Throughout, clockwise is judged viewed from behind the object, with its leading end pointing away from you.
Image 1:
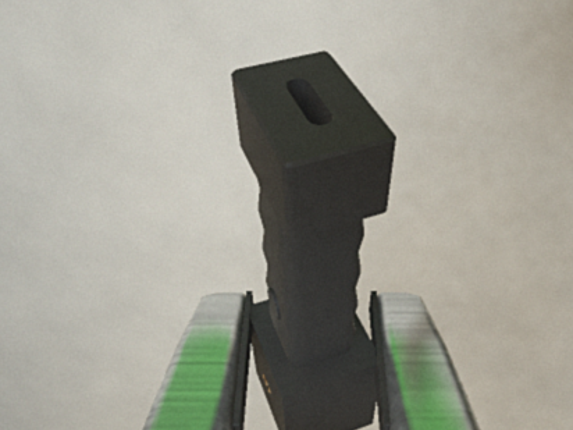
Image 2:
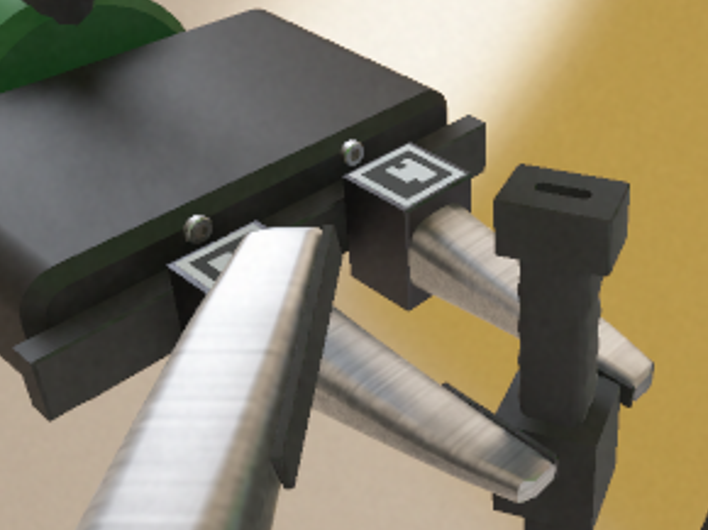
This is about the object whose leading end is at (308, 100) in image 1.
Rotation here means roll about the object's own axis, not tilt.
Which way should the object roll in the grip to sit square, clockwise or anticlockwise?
Anticlockwise

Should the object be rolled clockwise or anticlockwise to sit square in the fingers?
Anticlockwise

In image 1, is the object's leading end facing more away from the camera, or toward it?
Toward
